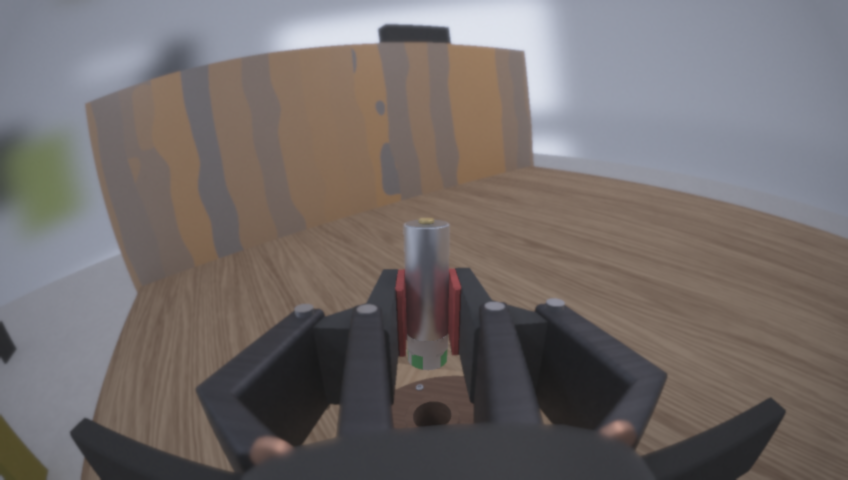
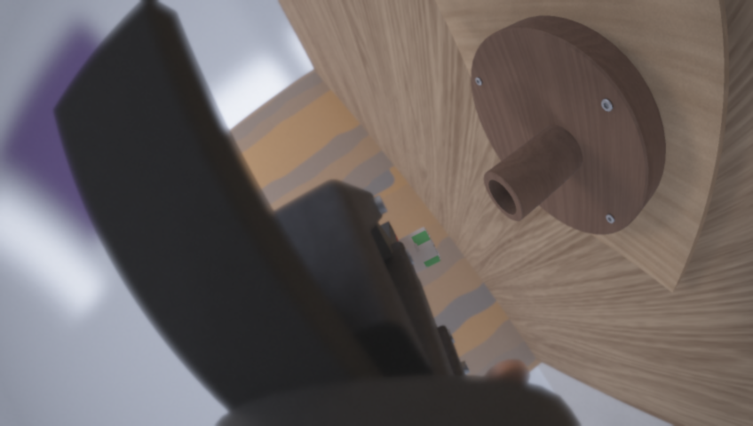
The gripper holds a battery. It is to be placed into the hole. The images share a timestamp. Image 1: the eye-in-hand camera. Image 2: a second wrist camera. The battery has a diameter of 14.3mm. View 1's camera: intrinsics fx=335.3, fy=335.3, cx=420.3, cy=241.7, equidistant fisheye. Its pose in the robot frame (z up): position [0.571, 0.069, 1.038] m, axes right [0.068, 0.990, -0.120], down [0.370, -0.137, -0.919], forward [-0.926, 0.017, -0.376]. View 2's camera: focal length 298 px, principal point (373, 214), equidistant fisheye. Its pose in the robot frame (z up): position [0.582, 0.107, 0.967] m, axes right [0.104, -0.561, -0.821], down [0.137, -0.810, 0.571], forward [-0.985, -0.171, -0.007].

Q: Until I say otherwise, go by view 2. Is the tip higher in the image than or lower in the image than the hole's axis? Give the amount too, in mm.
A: 1.6 mm higher
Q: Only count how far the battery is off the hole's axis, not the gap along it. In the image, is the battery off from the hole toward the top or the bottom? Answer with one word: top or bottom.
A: top
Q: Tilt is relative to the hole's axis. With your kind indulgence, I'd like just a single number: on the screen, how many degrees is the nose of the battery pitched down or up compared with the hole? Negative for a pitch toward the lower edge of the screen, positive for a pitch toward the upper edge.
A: -8.9°
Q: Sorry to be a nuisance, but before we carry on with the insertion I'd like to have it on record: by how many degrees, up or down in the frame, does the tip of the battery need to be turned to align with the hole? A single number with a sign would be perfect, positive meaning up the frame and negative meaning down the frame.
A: +8.9°
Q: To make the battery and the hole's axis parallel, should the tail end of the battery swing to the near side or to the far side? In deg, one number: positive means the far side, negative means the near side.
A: -4.8
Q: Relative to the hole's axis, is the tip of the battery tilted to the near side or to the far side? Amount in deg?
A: 4.8 degrees to the near side
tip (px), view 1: (427, 359)
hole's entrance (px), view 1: (432, 415)
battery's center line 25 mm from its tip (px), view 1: (427, 297)
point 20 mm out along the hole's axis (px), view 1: (426, 384)
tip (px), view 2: (433, 243)
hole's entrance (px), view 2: (502, 197)
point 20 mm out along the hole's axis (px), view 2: (463, 226)
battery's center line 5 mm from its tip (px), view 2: (421, 249)
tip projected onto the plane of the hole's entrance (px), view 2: (500, 193)
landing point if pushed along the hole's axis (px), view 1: (436, 414)
